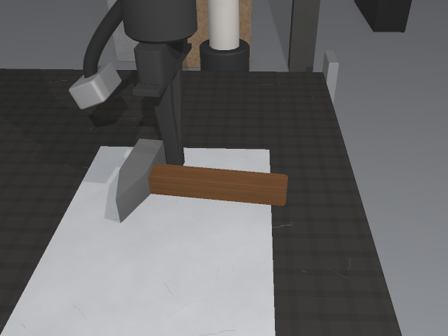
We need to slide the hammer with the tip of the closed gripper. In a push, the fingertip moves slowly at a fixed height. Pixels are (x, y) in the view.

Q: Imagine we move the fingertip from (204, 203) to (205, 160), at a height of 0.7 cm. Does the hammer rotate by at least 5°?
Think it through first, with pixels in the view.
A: In the view, it goes mostly up.
The center of mass is at (146, 173). Projected to the push's height, it's at (147, 179).
The push's line passes right of the center of mass.
Pushing up, right of the center of mass, turns it counterclockwise.
Answer: Yes.
